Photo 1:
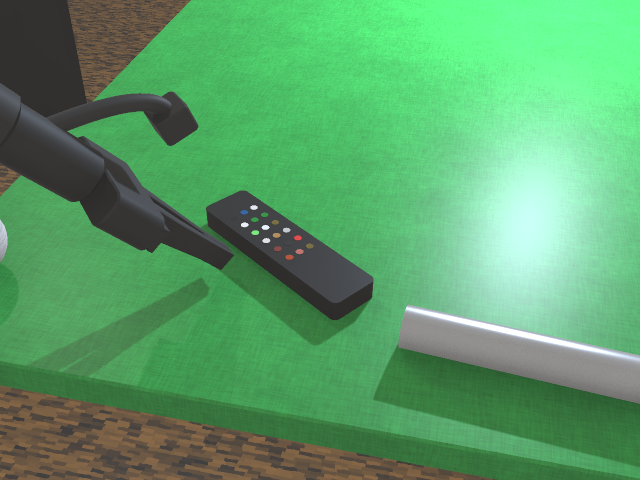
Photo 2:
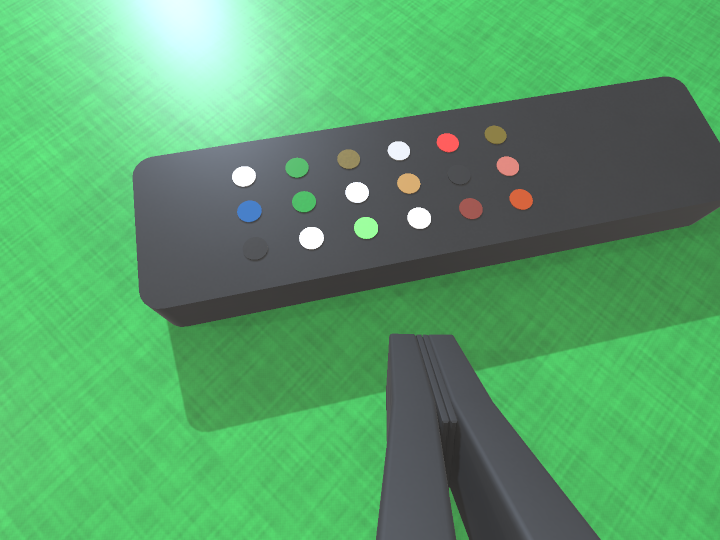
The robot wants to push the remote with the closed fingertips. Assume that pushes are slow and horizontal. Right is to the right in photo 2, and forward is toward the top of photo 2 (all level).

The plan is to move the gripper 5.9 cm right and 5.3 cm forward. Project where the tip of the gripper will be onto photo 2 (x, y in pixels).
(598, 196)

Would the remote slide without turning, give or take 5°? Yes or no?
No
